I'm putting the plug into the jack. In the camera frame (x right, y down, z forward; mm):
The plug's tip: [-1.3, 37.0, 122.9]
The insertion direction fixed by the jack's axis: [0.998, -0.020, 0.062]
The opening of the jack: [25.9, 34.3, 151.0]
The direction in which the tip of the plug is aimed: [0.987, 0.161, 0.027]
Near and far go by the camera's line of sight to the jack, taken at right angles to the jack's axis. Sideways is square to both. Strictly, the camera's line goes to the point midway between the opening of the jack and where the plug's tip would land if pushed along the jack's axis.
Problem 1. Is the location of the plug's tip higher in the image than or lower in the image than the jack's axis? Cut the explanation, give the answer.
Lower
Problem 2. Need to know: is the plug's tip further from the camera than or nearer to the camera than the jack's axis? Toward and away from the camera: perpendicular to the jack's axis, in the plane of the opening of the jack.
Nearer
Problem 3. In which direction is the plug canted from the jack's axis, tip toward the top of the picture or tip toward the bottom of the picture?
Down
